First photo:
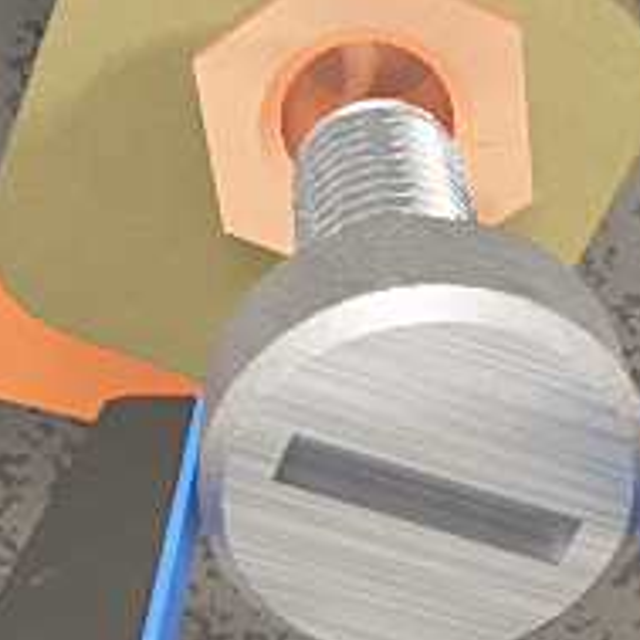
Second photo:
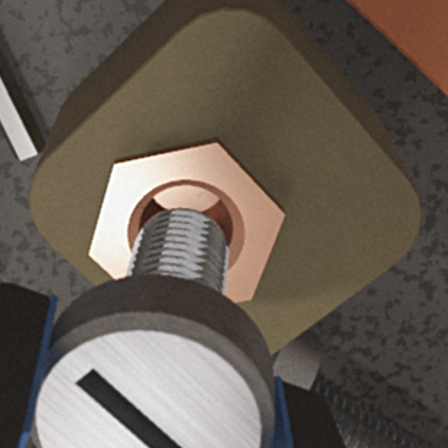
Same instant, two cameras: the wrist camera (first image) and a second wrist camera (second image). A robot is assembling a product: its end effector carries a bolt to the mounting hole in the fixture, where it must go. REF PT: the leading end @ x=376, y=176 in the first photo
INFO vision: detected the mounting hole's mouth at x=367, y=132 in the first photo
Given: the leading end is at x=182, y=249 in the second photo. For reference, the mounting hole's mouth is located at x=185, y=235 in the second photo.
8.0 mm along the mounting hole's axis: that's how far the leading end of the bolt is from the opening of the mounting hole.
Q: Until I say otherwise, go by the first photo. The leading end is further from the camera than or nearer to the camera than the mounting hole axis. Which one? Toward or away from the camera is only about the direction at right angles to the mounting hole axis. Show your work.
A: The first photo: leading end at x=376, y=176, mounting hole at x=367, y=132
The second photo: leading end at x=182, y=249, mounting hole at x=185, y=235
Let g be the gap along the axis, d the offset away from the first photo's camera, and s the offset to the right in the first photo
s ≈ 0.9 mm
In the first photo it looks 3.9 mm out along the axis: 0.39 g + 0.92 d - 0.01 s = 3.9
In the second photo it looks 2.4 mm out along the axis: 0.43 g - 0.83 d - 0.35 s = 2.4
Solving: g = 8.0 mm, d = 0.9 mm
Answer: further
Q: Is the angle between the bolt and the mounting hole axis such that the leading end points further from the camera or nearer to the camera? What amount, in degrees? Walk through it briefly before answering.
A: Leading end at x=376, y=176
50 mm back along its center line: x=428, y=487
If it were straight, that would be at x=375, y=491
The difference has a component of 2.9 px nearer to the camera
At about 12.3 px/mm, that's 2.9 / 12.3 = 0.2 mm
Its tail end leans asin(0.2 / 50) = 0° that way
Answer: 0°
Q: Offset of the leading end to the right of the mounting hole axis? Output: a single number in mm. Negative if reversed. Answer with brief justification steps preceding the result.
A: Leading end at x=376, y=176, mounting hole at x=367, y=132
Gap along the axis ≈ 8.0 mm
Pushed straight in, it lands at x=377, y=140
Its miss has a component of 9.6 px to the right
Scale that way ≈ 10.44 px/mm
Offset = 9.6 / 10.44 = 0.9 mm
Answer: 0.9
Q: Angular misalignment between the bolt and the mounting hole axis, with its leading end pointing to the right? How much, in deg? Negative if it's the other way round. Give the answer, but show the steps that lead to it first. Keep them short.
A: Leading end at x=376, y=176
50 mm back along its center line: x=428, y=487
If it were straight, that would be at x=375, y=491
The difference has a component of 52.7 px to the right
At about 15.04 px/mm, that's 52.7 / 15.04 = 3.5 mm
Its tail end leans asin(3.5 / 50) = 4° that way, so its leading end points to the left
Answer: -4
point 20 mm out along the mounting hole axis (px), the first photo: x=365, y=225
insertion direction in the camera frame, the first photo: [-0.03, -0.53, 0.85]
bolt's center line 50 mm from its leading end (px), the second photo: x=149, y=421
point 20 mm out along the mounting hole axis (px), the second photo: x=184, y=289
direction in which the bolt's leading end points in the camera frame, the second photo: [0.09, -0.50, 0.86]
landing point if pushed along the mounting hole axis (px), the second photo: x=182, y=229
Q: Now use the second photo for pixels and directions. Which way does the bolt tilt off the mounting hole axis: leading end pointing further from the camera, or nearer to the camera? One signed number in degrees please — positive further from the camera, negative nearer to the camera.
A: 1
